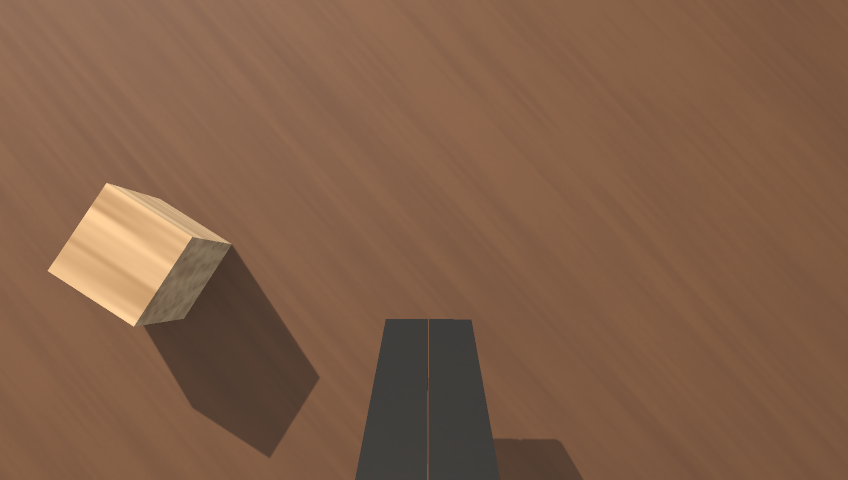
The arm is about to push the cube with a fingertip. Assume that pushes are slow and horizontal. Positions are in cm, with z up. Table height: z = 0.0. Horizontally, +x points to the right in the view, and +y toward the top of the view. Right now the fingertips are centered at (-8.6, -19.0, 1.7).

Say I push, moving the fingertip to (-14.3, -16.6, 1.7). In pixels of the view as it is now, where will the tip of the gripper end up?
(166, 243)

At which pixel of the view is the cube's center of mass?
(148, 256)

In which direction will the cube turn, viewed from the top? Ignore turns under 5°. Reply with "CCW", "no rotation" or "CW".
CCW
